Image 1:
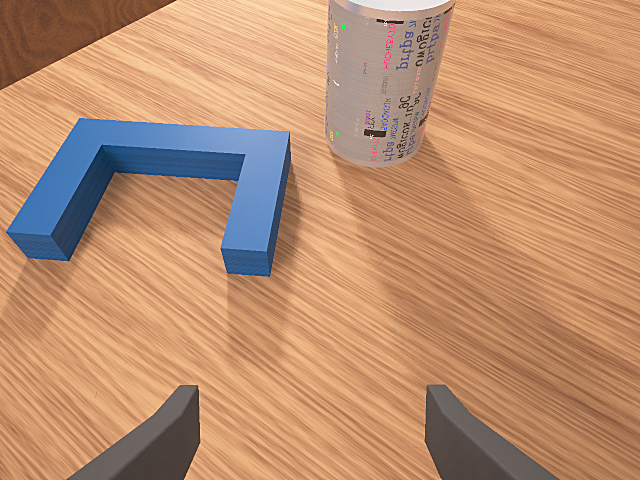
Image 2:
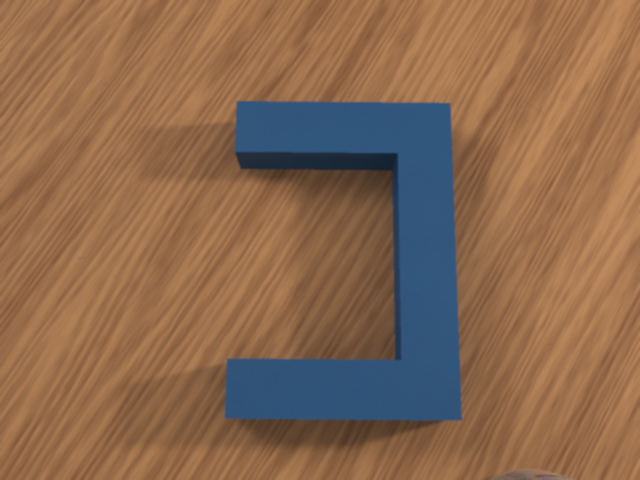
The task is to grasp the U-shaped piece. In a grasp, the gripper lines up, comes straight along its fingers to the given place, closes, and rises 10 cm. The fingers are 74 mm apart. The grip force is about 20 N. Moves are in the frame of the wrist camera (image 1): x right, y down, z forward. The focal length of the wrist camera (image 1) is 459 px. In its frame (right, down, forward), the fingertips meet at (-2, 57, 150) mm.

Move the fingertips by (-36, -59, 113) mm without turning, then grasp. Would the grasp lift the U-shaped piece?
Yes

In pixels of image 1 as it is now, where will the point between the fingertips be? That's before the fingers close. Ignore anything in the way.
(253, 236)

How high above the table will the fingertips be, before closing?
18 mm
